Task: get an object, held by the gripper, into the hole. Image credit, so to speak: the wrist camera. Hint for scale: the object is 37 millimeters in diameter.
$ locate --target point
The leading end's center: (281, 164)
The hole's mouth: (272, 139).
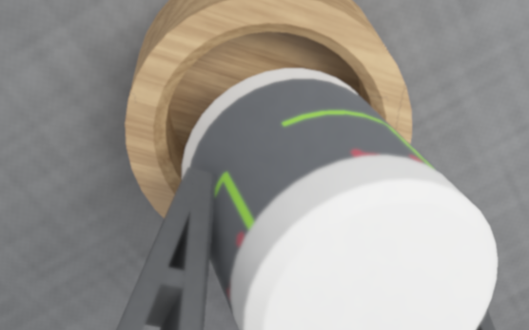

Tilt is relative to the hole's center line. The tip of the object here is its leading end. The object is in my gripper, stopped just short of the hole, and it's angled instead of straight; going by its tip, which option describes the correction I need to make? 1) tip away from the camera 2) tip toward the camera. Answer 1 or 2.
1
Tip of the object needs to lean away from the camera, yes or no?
Yes
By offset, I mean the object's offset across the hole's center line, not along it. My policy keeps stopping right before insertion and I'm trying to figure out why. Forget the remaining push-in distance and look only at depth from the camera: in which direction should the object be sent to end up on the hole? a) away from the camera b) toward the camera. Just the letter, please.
b
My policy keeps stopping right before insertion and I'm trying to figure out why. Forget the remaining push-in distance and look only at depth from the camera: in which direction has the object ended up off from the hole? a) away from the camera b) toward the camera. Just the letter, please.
a
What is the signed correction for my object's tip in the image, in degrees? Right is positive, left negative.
12°
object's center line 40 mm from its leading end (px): (363, 282)
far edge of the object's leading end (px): (294, 238)
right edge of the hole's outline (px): (375, 121)
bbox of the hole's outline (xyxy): [165, 35, 376, 229]
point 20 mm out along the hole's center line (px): (281, 189)
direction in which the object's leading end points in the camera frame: [-0.35, -0.51, 0.79]
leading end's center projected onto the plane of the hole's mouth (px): (280, 155)
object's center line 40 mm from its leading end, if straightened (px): (305, 289)
